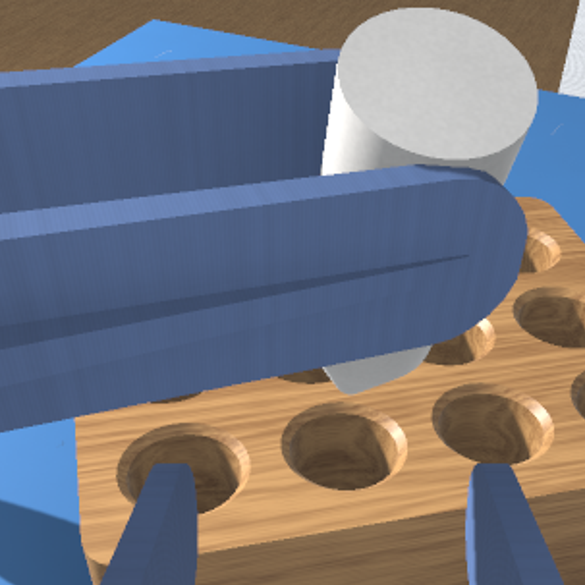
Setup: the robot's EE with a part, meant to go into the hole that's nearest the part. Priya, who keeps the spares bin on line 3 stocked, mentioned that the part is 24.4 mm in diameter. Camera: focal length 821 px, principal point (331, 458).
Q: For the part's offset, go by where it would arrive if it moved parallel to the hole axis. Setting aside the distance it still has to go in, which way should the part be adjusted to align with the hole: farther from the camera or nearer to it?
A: Farther
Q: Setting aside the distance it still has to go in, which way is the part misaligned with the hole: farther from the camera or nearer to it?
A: Nearer
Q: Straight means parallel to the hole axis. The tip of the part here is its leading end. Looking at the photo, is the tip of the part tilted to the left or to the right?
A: To the left.
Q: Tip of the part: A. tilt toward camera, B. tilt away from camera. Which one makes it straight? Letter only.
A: A
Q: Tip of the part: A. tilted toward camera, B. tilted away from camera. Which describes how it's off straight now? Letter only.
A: B
